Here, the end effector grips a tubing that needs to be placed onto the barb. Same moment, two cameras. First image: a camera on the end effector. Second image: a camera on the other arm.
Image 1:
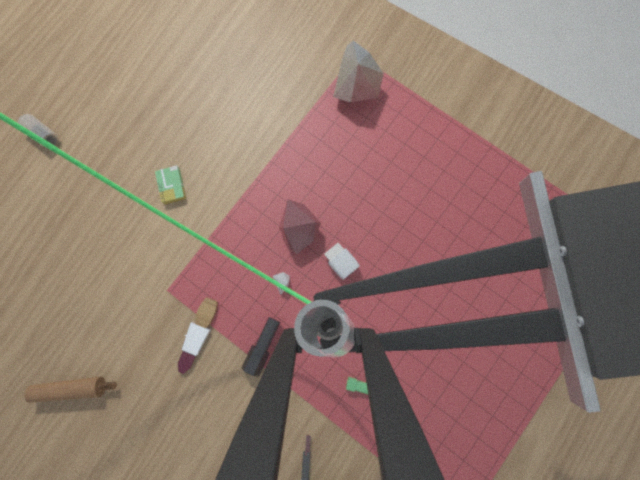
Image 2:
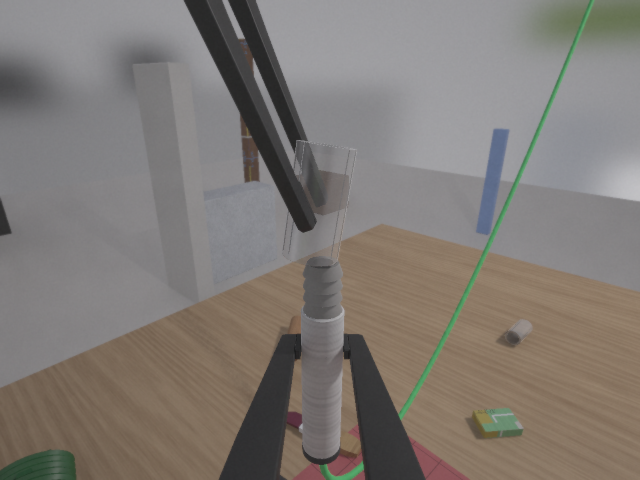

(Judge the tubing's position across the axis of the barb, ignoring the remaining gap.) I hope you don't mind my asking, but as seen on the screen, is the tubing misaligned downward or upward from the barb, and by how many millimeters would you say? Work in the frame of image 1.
Downward, 4 mm

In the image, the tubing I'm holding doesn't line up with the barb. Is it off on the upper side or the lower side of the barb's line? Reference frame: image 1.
lower

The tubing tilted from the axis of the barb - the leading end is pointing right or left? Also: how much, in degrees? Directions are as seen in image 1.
right, 5.7°

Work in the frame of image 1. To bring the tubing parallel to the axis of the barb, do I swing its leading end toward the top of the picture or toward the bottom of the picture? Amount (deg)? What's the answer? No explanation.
up, 7.6°

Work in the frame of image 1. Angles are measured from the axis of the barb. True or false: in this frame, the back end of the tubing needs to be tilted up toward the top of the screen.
False

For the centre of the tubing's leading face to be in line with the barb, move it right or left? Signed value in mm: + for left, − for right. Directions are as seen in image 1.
+3

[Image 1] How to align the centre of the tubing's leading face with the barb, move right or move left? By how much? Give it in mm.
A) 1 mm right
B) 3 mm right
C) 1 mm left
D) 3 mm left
D
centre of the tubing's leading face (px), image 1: (334, 334)
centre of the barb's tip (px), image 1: (328, 324)
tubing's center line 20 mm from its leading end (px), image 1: (328, 331)
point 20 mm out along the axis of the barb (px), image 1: (326, 326)
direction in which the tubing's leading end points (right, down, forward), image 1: [0.14, 0.27, 0.95]
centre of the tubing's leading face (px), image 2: (309, 256)
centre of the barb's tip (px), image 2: (323, 262)
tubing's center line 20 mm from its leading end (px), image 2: (318, 201)
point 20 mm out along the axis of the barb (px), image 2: (323, 208)
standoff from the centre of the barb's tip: 3 mm
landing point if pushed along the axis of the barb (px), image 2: (309, 264)
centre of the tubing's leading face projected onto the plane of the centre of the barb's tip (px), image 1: (334, 334)

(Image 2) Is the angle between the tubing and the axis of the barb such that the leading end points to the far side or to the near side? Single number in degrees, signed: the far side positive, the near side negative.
-4.4

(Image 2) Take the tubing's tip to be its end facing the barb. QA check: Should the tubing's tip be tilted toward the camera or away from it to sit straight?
The tip should be tilted 4.4° away from the camera.
